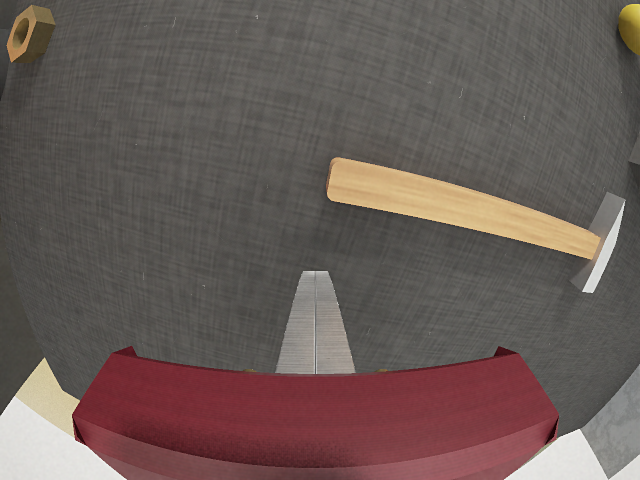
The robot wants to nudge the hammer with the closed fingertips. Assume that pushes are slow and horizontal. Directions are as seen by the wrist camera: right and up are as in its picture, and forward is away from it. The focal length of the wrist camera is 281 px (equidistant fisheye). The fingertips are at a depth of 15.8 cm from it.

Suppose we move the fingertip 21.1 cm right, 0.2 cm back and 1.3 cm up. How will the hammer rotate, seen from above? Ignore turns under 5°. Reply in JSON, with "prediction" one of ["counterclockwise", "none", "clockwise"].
{"prediction": "clockwise"}
